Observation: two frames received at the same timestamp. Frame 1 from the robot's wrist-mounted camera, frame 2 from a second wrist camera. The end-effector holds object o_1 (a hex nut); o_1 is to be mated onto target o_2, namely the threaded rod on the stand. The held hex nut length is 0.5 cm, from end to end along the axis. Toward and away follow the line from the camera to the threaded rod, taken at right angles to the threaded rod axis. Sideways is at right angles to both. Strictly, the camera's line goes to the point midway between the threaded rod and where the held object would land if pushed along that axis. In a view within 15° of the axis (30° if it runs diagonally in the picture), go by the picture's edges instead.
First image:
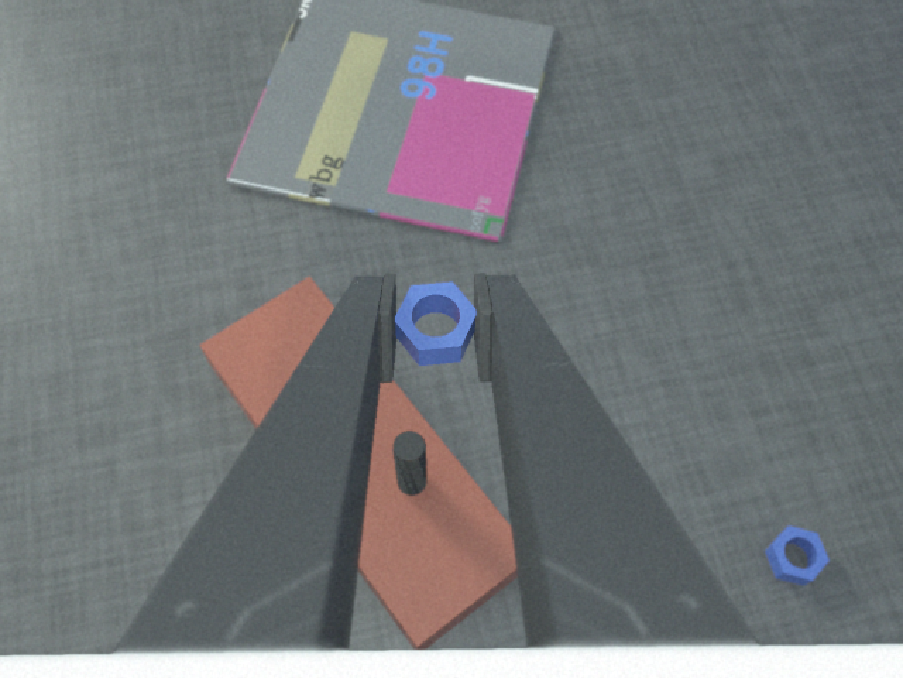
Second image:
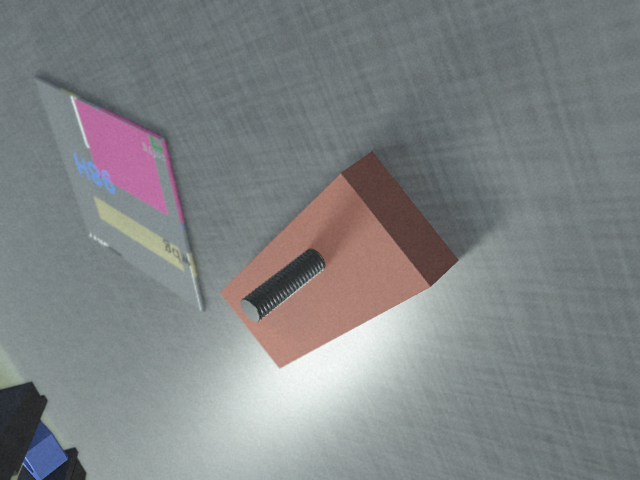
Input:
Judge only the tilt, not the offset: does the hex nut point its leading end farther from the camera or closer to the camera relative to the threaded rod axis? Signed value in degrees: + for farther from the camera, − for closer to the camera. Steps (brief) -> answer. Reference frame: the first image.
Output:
Leading end at (435, 333)
10 mm back along its center line: (435, 297)
If it were straight, that would be at (435, 297)
The difference has a component of 0.0 px closer to the camera
At about 6.93 px/mm, that's 0.0 / 6.93 = 0.0 mm
Its back end leans asin(0.0 / 10) = 0° that way
Answer: 0
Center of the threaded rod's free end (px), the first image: (409, 445)
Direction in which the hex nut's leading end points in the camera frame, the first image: [-0.01, 0.45, 0.90]
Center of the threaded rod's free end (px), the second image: (249, 310)
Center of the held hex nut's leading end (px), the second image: (49, 436)
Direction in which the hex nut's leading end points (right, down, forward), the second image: [0.66, -0.50, 0.56]
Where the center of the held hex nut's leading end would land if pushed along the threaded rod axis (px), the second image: (242, 291)
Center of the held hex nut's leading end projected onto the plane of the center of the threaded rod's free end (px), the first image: (436, 445)
